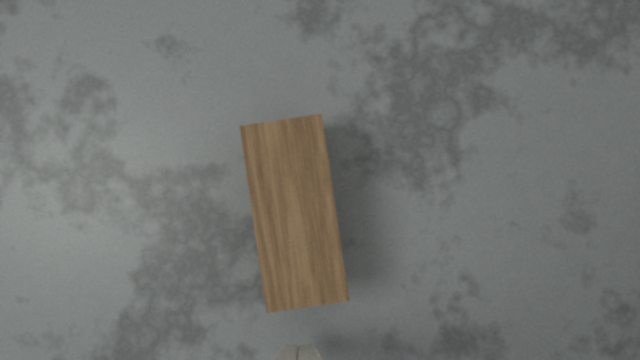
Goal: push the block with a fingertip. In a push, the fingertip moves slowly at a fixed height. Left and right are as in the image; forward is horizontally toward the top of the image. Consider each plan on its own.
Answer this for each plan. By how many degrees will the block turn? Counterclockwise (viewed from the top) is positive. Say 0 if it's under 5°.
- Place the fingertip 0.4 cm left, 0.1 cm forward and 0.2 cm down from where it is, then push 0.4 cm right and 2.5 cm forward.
0
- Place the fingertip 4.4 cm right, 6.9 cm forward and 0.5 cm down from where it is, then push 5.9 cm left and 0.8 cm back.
53
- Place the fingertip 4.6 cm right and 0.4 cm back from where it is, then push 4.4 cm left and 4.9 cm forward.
-21
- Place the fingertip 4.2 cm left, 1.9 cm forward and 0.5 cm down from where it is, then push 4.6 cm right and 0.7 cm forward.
34
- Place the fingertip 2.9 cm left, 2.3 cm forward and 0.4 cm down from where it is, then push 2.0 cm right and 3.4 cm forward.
-8
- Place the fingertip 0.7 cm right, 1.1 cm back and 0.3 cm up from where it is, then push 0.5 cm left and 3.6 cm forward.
0
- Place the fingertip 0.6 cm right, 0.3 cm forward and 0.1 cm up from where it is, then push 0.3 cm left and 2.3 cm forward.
0
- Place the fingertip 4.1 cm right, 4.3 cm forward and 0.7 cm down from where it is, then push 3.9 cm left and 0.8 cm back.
-33
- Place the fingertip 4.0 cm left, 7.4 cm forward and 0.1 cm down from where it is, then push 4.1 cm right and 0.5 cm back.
-38
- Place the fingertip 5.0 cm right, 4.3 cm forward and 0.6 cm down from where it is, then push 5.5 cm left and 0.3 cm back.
-42
